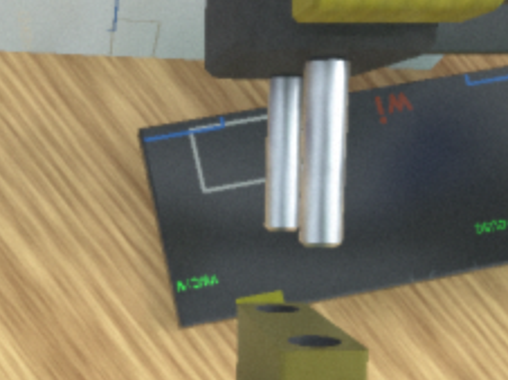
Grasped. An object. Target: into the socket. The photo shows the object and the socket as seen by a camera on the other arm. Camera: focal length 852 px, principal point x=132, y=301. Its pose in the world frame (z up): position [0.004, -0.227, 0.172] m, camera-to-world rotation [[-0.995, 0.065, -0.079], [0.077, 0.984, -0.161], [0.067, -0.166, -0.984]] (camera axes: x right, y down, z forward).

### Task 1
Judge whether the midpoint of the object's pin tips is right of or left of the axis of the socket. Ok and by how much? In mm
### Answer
0 mm
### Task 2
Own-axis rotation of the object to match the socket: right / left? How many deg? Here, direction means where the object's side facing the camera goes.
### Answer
0.0°
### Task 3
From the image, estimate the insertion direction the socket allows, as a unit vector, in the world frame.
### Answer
[0.04, 0.94, -0.33]
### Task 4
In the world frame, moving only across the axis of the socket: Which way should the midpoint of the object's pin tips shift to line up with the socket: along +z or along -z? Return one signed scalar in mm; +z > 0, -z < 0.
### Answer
0
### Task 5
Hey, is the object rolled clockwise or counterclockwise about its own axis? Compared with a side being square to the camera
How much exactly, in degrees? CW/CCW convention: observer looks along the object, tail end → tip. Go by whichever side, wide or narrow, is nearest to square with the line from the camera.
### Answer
counterclockwise, 13.3°
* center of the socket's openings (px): x=294, y=323
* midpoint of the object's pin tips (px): x=299, y=237
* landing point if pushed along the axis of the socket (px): x=296, y=323
